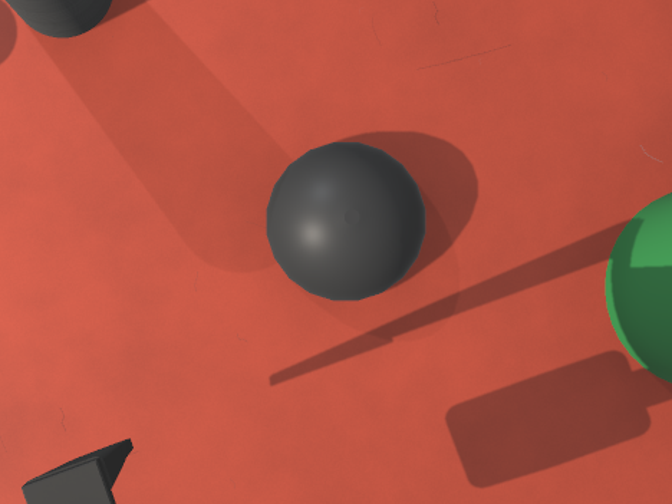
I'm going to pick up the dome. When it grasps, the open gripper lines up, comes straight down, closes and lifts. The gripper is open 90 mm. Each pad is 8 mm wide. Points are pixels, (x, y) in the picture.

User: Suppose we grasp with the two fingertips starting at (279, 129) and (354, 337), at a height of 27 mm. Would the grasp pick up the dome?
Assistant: No.
